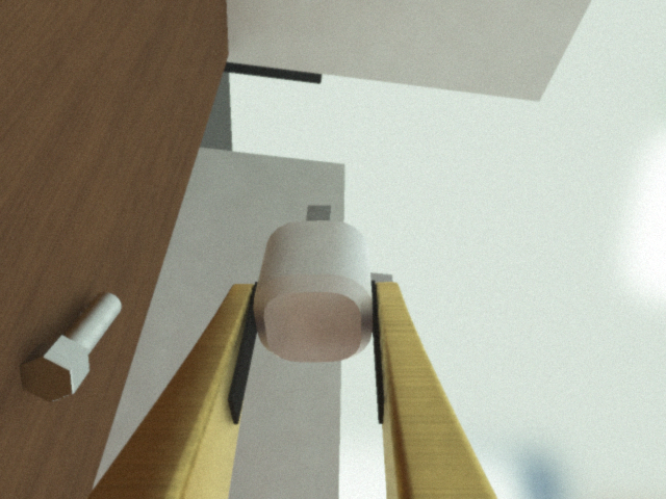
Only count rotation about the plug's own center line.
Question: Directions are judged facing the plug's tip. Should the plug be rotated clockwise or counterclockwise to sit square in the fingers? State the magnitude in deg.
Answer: 0°
